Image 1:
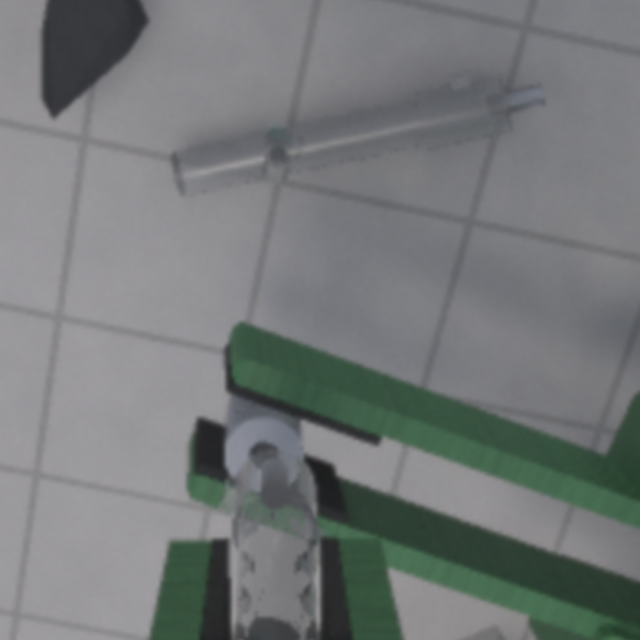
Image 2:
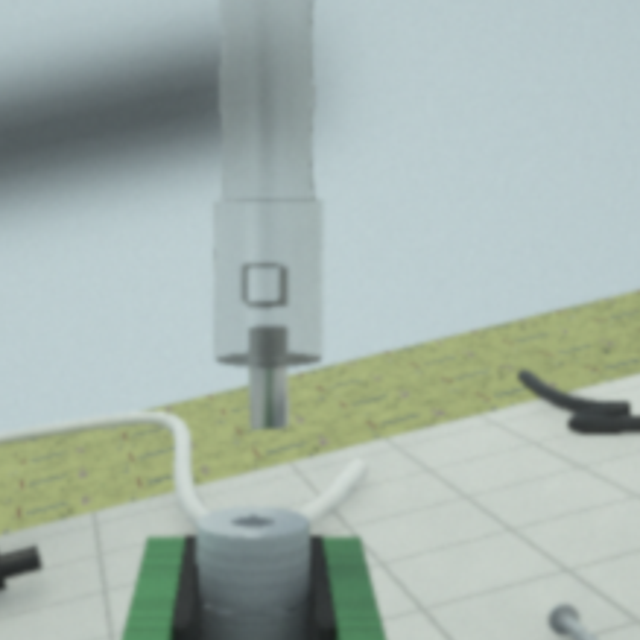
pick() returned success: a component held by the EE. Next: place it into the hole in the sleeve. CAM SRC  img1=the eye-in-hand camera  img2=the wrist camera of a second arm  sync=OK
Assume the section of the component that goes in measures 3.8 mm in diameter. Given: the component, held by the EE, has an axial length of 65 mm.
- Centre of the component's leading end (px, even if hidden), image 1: (274, 470)
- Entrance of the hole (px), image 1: (263, 455)
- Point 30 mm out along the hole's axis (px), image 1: (263, 537)
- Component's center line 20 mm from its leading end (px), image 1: (274, 527)
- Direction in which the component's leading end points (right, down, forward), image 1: [0.00, -0.27, 0.96]
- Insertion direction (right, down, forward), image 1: [0.00, -0.27, 0.96]
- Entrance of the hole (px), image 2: (253, 521)
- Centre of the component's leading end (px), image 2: (268, 425)
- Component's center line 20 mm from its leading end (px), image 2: (268, 213)
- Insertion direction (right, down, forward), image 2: [0.01, 0.98, 0.18]
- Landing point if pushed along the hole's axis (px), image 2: (269, 523)
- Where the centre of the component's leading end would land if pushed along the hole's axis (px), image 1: (274, 447)

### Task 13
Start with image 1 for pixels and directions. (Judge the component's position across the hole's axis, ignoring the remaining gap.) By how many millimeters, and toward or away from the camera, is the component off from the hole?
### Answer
1 mm toward the camera.

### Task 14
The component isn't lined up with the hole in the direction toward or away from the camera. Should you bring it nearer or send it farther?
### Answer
Farther

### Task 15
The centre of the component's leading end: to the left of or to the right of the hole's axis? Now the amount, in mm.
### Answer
1 mm right

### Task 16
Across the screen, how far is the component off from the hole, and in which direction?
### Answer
1 mm to the right
